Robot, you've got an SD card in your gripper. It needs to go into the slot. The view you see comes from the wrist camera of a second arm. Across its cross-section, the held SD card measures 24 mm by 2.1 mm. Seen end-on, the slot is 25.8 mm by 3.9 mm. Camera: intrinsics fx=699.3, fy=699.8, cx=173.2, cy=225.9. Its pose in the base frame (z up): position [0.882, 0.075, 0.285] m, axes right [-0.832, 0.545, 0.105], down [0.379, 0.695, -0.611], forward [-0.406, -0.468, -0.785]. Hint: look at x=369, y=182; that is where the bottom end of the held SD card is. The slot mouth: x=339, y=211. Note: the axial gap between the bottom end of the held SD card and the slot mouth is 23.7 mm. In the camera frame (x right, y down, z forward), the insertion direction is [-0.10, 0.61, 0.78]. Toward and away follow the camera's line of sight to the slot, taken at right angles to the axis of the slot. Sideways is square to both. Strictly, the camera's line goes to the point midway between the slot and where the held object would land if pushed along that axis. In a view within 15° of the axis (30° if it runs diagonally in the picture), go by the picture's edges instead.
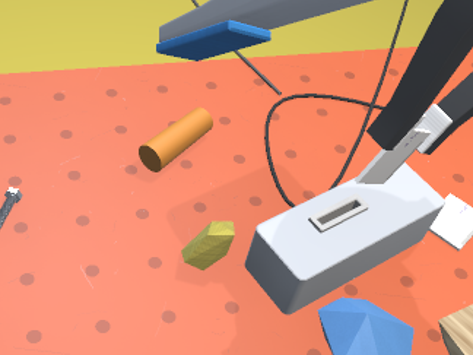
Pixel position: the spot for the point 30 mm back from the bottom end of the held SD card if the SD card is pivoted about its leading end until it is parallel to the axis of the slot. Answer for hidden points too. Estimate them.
x=392, y=135
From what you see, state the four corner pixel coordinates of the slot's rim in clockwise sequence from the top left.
x=317, y=218, x=356, y=199, x=361, y=204, x=322, y=224
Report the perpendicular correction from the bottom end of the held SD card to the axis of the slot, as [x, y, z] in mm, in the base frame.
[4.5, -4.9, 0.0]
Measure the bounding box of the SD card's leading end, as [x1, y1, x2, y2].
[354, 180, 383, 184]
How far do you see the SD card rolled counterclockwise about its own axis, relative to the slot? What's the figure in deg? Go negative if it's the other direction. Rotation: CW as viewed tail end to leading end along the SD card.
-2.5
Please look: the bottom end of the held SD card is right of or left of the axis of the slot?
Right
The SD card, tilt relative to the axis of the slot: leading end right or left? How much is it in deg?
Left, 15.8 deg
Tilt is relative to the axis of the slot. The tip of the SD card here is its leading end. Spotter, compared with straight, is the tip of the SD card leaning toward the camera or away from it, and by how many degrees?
Toward the camera, 23.5°
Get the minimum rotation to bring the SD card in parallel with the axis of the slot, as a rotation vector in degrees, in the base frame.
[3, 28, 0]
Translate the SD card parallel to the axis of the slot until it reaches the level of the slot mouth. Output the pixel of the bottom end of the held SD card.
x=353, y=214
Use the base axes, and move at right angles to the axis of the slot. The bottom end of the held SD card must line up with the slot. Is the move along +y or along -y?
-y
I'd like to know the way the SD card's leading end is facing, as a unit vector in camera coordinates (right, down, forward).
[-0.51, 0.68, 0.53]
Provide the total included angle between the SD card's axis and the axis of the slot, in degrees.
28.1 deg
